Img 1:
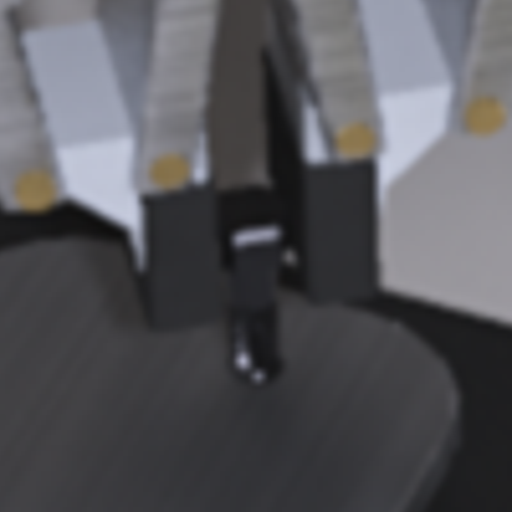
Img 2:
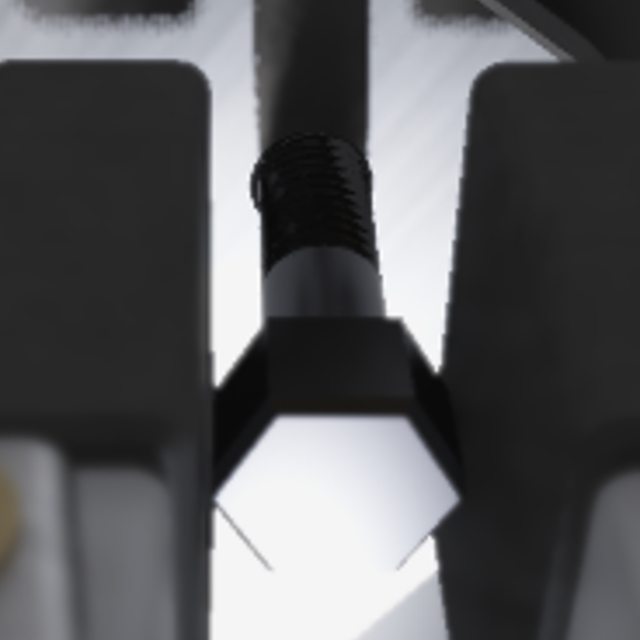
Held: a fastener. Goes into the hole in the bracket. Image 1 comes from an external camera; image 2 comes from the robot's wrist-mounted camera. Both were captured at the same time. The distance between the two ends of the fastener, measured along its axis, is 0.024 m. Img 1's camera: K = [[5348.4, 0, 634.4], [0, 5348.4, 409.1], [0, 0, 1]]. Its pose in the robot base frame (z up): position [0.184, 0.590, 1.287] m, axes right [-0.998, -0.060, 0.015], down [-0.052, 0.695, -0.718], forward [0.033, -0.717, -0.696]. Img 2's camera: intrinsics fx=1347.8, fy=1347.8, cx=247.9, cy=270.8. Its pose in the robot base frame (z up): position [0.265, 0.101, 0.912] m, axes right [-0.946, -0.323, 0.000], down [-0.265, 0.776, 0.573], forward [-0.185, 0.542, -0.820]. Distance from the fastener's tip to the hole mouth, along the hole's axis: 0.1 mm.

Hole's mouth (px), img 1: (255, 365)
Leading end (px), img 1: (255, 360)
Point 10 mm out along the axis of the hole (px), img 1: (252, 303)
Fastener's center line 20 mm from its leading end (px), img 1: (249, 235)
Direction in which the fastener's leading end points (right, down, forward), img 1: [-0.01, 0.72, 0.70]
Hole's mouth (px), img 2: (311, 186)
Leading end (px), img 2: (313, 178)
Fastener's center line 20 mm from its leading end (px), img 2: (332, 428)
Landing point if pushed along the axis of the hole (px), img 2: (313, 176)
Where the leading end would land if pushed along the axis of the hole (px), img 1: (255, 361)
